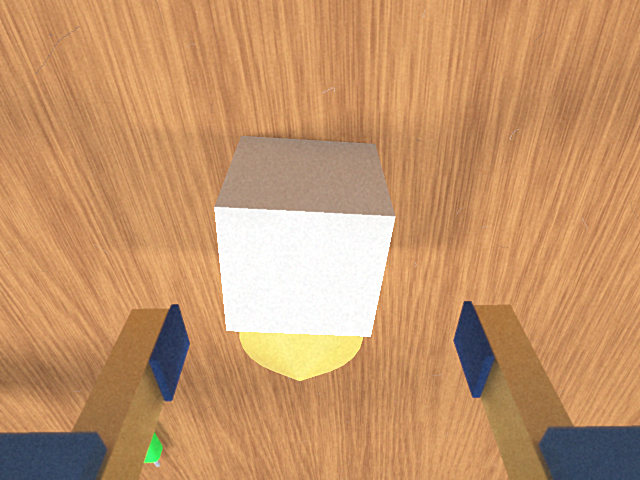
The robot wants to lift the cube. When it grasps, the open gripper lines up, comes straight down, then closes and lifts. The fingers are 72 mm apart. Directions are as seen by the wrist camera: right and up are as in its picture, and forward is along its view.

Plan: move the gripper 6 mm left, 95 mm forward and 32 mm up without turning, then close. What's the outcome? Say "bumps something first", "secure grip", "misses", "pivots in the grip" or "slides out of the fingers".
secure grip

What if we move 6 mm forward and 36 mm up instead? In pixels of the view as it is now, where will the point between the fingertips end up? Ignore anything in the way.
[321, 190]
